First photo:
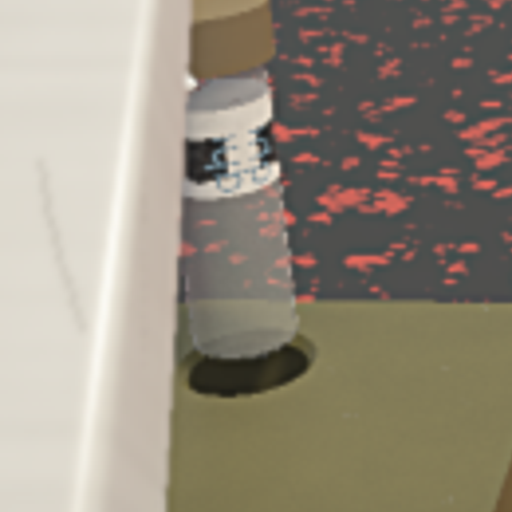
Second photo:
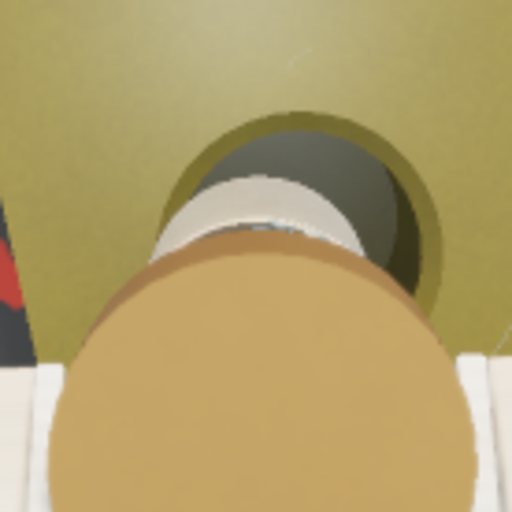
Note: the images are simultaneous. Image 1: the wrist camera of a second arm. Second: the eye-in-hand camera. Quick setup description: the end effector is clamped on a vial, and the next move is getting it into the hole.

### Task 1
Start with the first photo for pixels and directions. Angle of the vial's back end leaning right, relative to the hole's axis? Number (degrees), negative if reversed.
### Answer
0
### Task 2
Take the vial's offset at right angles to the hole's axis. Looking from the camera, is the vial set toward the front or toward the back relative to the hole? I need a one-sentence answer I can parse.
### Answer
It is set toward the back.
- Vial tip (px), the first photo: [246, 338]
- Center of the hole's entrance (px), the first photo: [247, 361]
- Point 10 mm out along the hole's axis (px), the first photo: [239, 303]
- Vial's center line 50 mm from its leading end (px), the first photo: [207, 39]
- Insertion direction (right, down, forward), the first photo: [0.11, 0.97, 0.20]
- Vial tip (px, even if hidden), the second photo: [258, 287]
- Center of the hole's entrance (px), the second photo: [299, 261]
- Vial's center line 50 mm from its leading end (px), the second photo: [261, 443]
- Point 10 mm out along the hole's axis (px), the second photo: [303, 281]
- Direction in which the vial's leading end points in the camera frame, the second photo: [0.02, -0.33, 0.94]
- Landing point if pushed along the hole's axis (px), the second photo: [258, 283]
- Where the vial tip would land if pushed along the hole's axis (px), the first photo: [247, 351]
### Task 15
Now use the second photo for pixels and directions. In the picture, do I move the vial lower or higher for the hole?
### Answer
Move it higher in the picture.
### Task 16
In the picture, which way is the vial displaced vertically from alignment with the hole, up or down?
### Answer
Down
